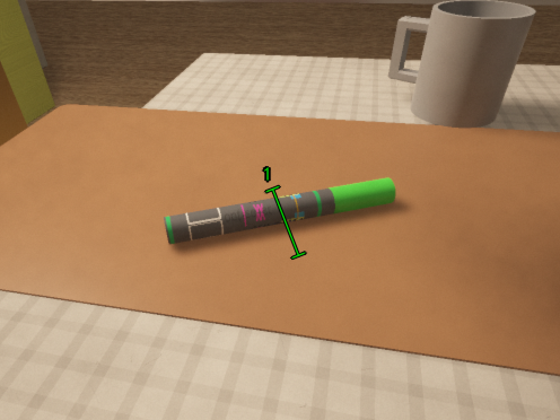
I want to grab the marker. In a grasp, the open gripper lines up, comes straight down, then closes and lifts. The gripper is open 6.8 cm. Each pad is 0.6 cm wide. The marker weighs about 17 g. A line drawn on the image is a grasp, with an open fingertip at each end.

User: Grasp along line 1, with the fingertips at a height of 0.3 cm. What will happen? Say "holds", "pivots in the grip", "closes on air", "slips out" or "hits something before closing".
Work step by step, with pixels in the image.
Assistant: Open fingertips: (272, 189) and (298, 255)
Way in: clear.
The fingers overlap it by 1.3 cm from their tips.
Width at the pads: 1.6 cm
Once gripped, the pads press on it head-on.
Weight: about 17 g
Center of mass: (283, 209), 0.0 cm horizontally from the middle of where it's gripped
The pads can hold that.
Answer: holds
